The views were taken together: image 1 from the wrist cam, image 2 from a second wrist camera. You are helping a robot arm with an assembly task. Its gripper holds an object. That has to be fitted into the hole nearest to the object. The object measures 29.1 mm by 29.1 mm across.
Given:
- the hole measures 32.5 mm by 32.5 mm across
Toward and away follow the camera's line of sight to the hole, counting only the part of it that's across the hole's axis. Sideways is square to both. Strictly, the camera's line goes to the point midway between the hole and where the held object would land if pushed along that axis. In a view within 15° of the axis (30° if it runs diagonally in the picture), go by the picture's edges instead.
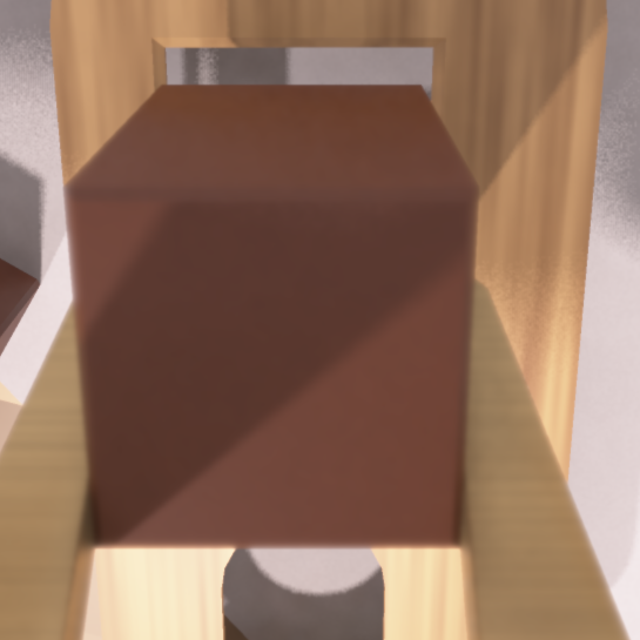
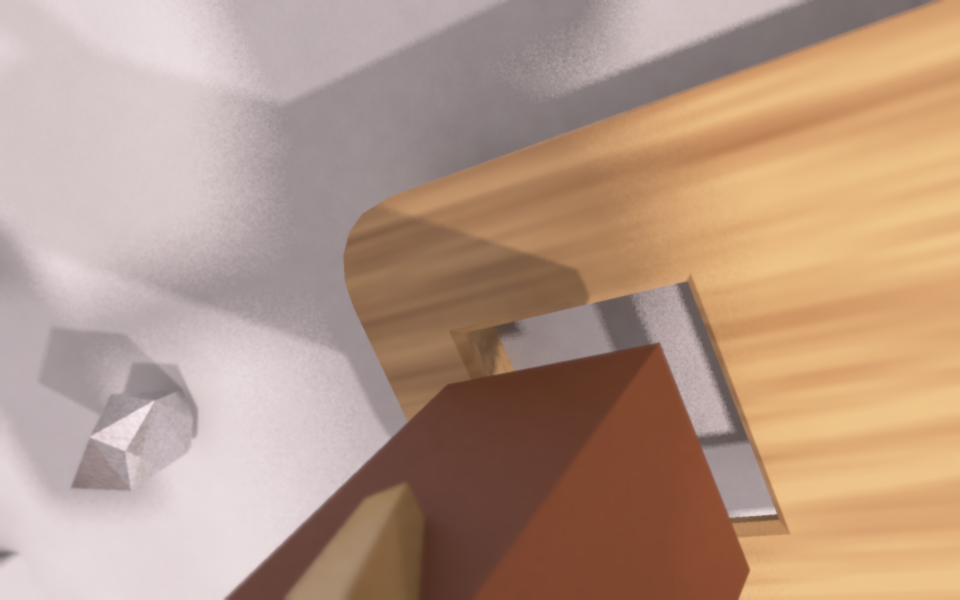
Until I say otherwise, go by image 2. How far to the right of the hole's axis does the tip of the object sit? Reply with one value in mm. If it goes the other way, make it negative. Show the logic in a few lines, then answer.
Tip at (594, 469), hole at (611, 427)
Gap along the axis ≈ 9.0 mm
Pushed straight in, it lands at (621, 430)
Its miss has a component of 10.2 px right
Scale that way ≈ 8.06 px/mm
Offset = 10.2 / 8.06 = 1.3 mm
So: 1.3
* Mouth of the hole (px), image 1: (299, 182)
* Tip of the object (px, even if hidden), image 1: (292, 209)
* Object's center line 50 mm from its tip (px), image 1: (275, 370)
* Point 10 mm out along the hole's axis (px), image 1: (298, 201)
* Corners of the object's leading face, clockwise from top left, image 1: (170, 90), (413, 90), (406, 320), (181, 320)
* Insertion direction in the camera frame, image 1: [0.00, -0.36, 0.93]
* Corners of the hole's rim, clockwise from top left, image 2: (460, 337), (684, 285), (776, 526), (552, 541)
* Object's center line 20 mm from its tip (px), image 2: (521, 575)
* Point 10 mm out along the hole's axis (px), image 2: (580, 470)
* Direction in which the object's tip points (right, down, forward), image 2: [0.47, -0.41, 0.79]
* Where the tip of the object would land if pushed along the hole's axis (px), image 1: (294, 192)
